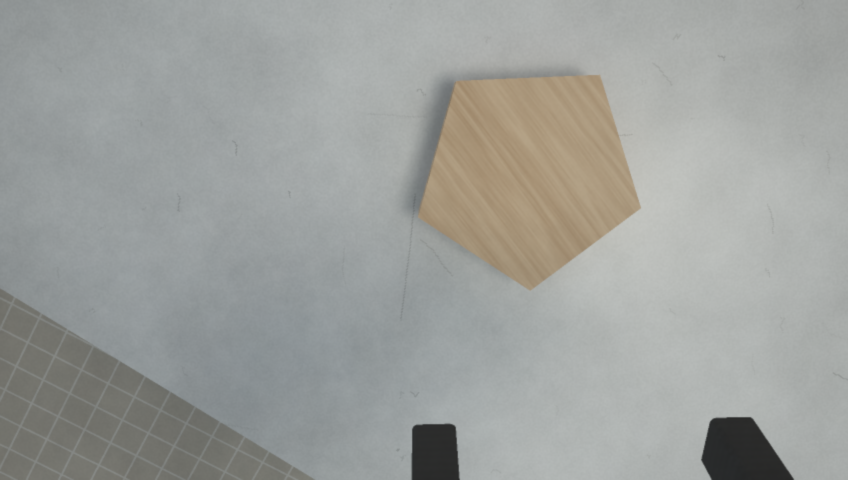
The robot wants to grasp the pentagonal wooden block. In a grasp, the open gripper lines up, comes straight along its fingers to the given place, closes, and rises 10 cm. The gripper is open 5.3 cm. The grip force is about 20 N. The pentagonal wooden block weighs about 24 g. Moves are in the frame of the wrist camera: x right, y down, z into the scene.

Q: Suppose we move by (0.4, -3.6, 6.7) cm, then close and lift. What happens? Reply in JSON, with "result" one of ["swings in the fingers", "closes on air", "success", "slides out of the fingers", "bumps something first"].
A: {"result": "slides out of the fingers"}

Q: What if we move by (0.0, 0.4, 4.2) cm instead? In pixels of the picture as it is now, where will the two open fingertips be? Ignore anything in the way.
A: (449, 411) and (638, 406)

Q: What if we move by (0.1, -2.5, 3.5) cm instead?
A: (454, 311) and (651, 306)

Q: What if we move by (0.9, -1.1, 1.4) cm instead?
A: (490, 378) and (715, 372)

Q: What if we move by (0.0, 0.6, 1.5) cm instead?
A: (452, 449) and (676, 444)

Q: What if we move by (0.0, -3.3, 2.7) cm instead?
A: (450, 281) and (658, 276)
